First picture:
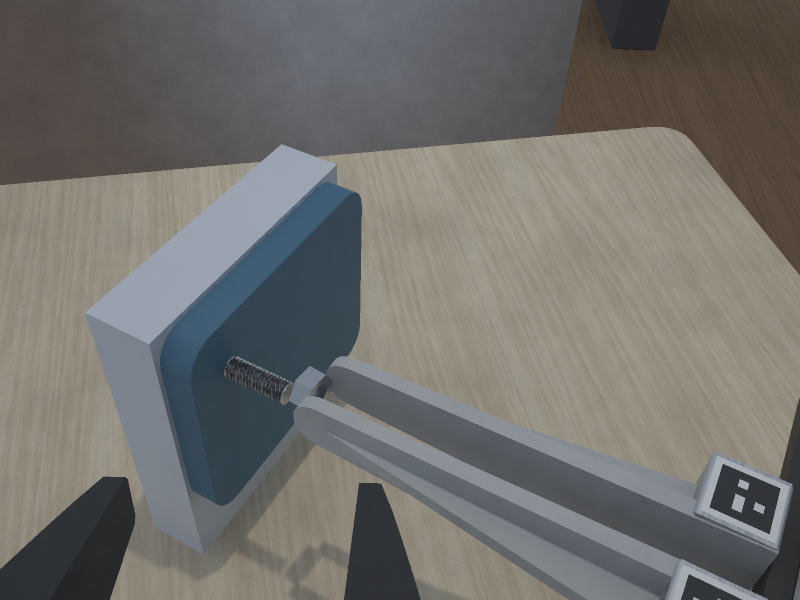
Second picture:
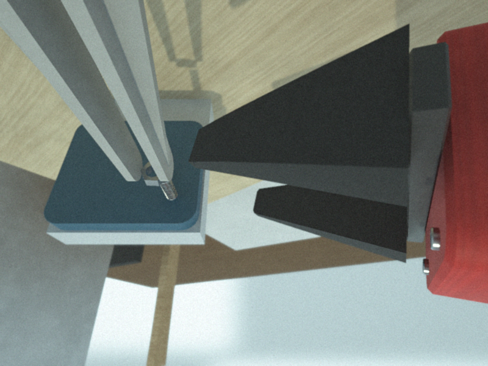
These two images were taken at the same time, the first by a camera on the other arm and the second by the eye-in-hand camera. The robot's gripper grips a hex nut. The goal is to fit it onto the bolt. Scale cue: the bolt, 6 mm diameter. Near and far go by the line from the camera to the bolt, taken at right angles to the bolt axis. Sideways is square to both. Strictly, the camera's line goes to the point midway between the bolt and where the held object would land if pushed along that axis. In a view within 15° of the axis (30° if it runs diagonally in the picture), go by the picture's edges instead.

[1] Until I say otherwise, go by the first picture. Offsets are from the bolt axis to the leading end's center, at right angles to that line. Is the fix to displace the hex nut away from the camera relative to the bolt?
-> No
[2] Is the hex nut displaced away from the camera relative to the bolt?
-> Yes
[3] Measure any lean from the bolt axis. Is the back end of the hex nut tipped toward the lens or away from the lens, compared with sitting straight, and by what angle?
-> Toward the lens, 3.3°
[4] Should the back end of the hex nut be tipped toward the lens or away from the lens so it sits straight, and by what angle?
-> Away from the lens, 3.3°
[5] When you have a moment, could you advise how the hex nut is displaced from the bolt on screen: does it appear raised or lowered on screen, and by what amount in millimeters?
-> Raised, 3 mm
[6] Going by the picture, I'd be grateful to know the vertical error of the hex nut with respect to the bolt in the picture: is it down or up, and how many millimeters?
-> Up, 3 mm
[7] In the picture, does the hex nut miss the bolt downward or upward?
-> It misses upward in the picture.
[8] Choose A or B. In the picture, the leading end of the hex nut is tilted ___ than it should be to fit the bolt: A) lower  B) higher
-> B
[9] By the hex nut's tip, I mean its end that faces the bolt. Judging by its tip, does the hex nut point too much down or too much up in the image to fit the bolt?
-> up
